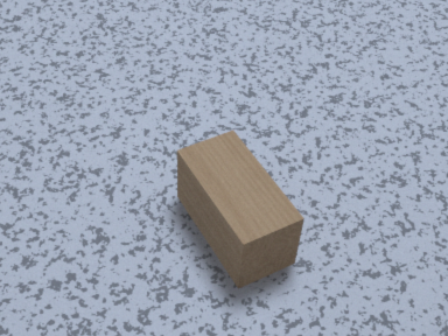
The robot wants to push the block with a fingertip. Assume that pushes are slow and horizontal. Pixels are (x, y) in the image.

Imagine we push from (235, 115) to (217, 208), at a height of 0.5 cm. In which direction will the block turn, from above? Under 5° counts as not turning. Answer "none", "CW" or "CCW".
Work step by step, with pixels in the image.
In the image, it goes mostly down.
The center of mass is at (235, 206). Projected to the push's height, it's at (234, 219).
The push's line passes left of the center of mass.
Pushing down, left of the center of mass, turns it counterclockwise.
Answer: CCW
